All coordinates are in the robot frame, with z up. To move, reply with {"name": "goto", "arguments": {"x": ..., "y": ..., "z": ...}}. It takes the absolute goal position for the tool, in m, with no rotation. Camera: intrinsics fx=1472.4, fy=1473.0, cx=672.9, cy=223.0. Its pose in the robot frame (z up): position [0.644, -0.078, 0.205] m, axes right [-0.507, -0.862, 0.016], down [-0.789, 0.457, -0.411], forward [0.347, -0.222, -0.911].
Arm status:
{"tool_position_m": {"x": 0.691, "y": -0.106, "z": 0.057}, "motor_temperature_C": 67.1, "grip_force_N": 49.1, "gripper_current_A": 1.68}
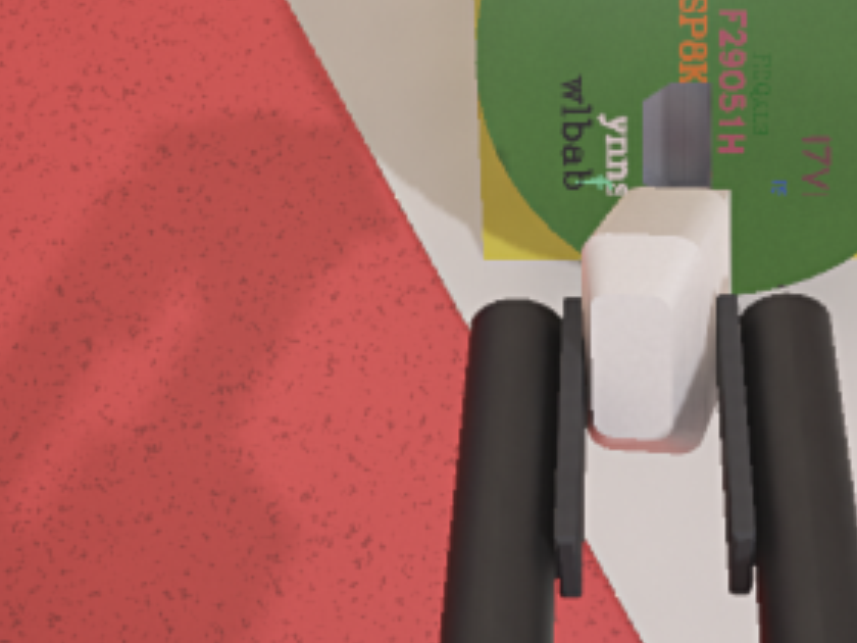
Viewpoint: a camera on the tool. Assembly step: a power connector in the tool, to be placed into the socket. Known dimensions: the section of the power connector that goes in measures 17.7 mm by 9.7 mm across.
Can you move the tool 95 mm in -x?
{"name": "goto", "arguments": {"x": 0.596, "y": -0.106, "z": 0.057}}
